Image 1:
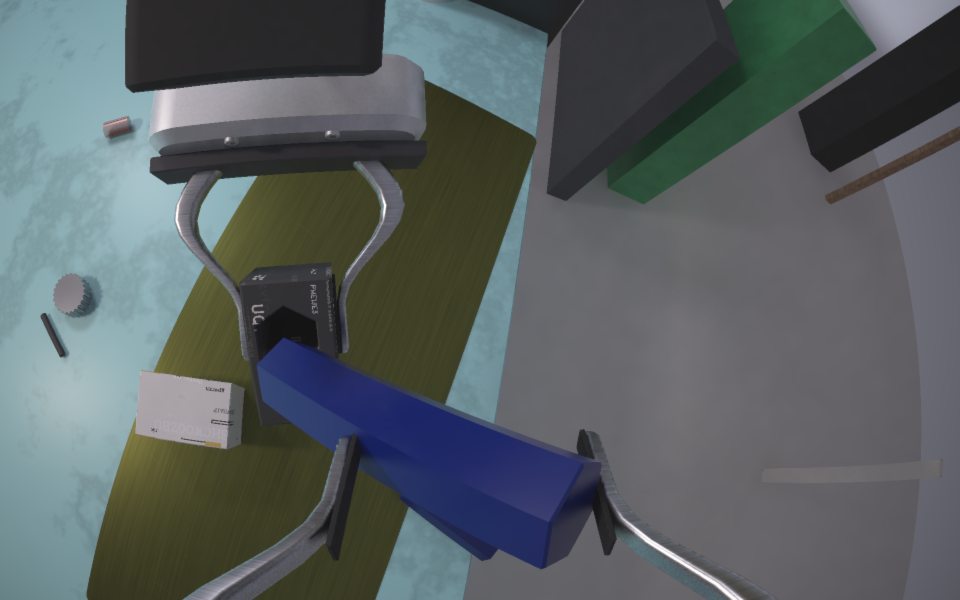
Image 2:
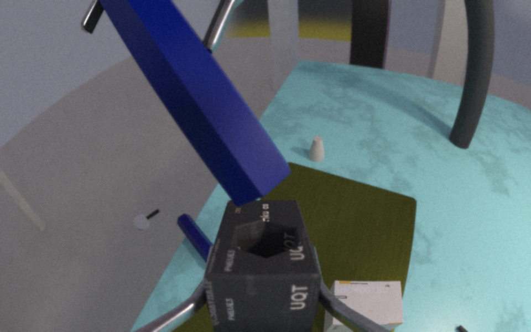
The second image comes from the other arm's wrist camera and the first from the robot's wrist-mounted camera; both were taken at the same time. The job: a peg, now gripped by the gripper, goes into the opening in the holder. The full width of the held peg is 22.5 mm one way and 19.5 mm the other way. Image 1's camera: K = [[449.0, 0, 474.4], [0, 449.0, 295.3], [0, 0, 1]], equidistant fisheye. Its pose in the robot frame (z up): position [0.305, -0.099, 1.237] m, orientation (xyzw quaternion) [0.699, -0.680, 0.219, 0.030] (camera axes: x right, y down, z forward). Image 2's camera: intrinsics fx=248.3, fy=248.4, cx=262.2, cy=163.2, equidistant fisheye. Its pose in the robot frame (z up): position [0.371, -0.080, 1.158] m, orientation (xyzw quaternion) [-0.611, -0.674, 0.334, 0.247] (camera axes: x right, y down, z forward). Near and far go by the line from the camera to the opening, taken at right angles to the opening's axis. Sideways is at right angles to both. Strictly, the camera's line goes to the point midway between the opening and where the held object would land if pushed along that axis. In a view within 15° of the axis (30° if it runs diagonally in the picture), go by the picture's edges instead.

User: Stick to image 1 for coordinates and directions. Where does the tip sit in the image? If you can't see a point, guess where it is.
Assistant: [287, 373]

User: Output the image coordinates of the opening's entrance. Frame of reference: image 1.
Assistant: [287, 341]

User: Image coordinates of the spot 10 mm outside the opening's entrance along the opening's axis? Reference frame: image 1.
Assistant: [284, 351]

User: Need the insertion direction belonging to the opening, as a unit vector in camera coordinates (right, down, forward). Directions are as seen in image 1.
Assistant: [-0.31, -0.20, 0.93]

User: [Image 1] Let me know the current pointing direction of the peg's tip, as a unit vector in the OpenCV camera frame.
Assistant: [-0.79, -0.16, 0.59]

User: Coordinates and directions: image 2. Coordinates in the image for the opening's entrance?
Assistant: [265, 235]

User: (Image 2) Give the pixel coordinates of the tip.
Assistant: [264, 185]

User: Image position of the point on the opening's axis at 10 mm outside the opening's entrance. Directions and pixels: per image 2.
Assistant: [265, 208]

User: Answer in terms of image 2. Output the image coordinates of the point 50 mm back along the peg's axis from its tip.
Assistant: [174, 56]

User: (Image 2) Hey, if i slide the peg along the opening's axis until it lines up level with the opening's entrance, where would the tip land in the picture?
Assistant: [264, 228]

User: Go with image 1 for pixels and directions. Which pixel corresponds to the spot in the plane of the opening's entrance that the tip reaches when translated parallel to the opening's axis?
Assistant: [291, 355]

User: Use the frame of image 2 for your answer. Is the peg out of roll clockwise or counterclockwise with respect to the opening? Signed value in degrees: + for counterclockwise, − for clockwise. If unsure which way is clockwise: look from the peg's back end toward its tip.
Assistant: 0

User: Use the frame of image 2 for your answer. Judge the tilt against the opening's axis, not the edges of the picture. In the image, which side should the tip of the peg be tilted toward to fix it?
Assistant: Left

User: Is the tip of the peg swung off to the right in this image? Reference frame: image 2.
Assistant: Yes.

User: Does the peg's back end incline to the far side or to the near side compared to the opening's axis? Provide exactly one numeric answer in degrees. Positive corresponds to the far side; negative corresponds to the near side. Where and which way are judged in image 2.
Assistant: +2

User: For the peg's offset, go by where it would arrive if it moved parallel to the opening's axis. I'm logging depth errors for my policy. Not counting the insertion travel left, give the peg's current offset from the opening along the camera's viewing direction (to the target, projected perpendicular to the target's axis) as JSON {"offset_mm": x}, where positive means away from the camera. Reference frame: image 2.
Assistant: {"offset_mm": 5.0}

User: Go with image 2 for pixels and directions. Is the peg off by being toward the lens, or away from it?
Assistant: Away from the lens, 5.0 mm.
